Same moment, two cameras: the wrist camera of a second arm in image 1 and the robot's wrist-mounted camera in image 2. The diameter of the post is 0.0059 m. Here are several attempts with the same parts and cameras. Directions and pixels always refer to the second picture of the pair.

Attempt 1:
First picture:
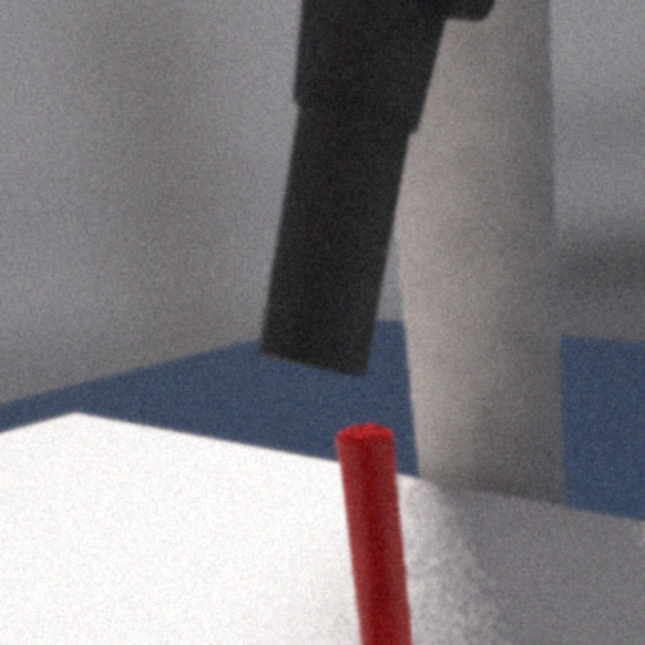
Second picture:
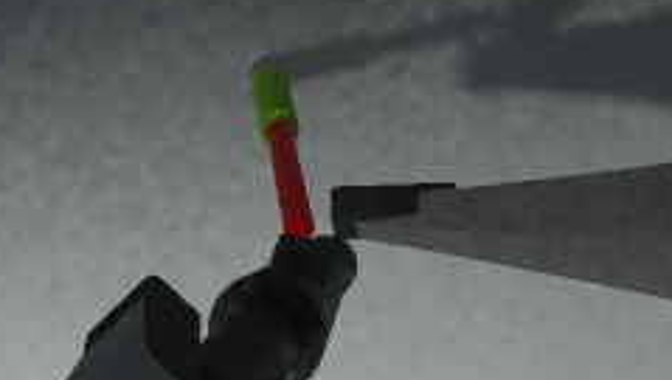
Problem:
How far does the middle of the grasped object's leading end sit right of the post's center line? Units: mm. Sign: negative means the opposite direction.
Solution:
4
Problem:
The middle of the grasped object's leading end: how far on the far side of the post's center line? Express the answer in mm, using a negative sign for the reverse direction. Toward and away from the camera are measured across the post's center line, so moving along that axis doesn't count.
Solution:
4
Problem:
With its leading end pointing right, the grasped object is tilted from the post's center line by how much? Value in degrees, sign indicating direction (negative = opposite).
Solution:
12

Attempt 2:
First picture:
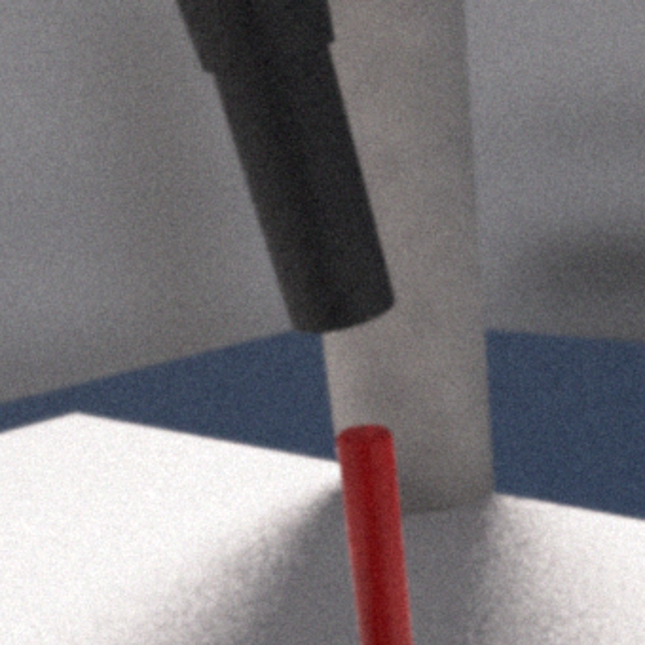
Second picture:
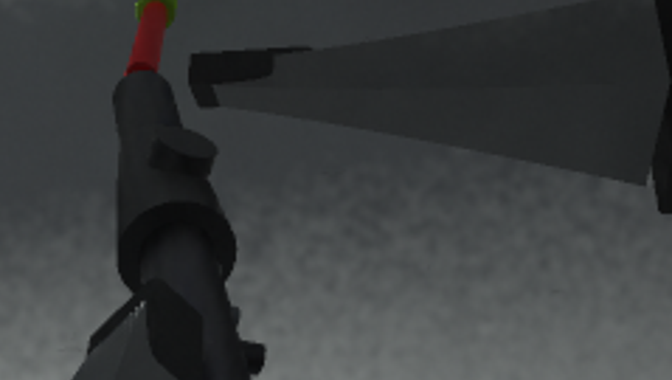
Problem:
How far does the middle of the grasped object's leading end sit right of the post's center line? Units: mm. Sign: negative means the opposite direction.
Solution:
1
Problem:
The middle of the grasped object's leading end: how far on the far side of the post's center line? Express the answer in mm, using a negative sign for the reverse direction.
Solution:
0
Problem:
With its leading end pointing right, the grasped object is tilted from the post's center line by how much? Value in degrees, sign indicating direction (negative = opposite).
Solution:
-10

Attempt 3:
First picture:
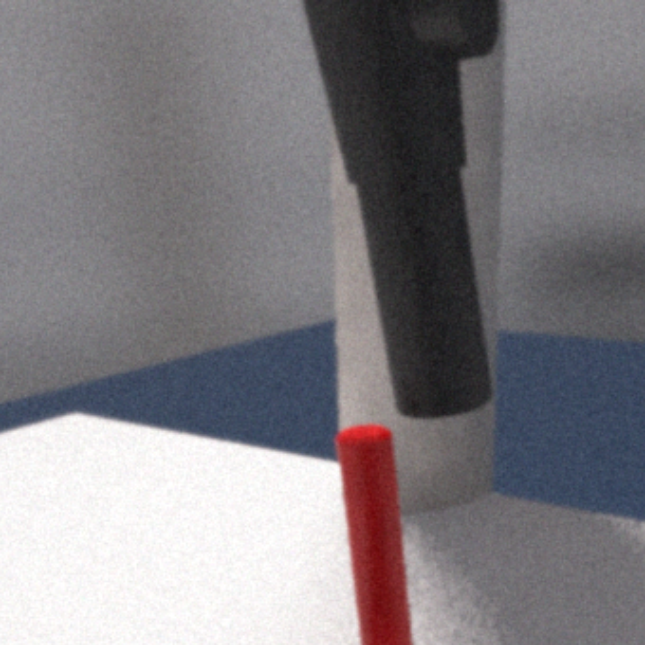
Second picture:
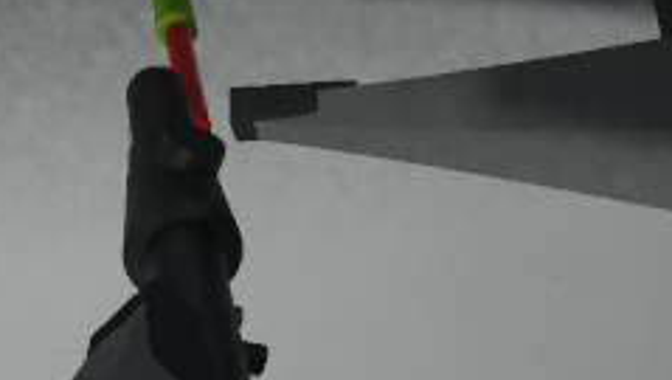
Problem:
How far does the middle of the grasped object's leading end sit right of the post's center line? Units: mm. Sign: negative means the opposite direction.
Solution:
-6
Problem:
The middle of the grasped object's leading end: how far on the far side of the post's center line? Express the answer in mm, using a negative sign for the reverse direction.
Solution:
-8
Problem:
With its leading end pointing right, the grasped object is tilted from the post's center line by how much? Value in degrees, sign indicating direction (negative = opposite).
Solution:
-1
